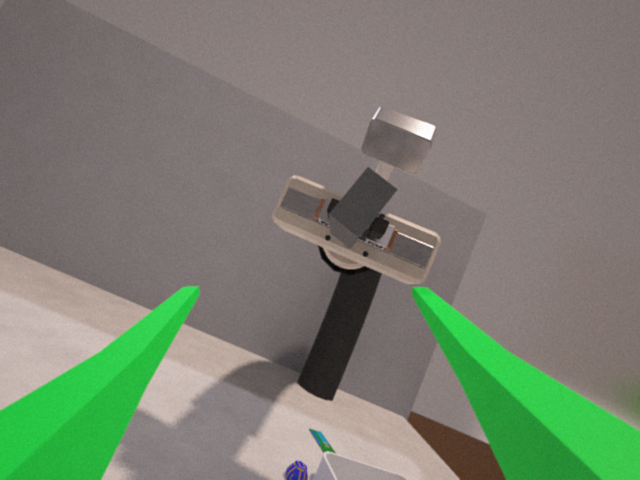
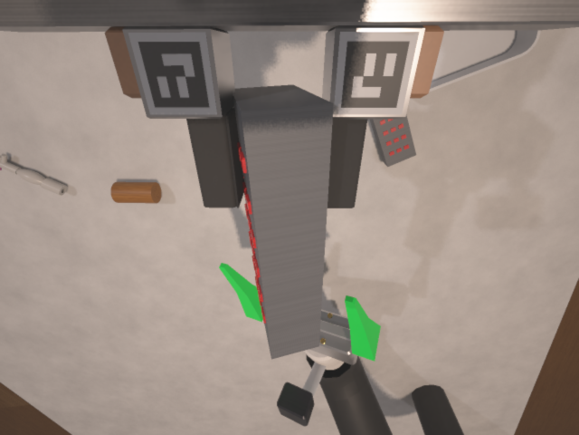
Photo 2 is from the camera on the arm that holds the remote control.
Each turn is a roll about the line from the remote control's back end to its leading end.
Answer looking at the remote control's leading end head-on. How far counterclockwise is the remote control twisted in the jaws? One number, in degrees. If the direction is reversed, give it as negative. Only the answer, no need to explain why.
-15
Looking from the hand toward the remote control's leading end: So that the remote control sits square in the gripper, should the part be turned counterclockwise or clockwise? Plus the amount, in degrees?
15 deg clockwise
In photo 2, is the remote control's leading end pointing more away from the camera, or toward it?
away
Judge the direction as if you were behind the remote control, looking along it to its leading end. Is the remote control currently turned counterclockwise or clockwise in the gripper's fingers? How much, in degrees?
15 deg counterclockwise
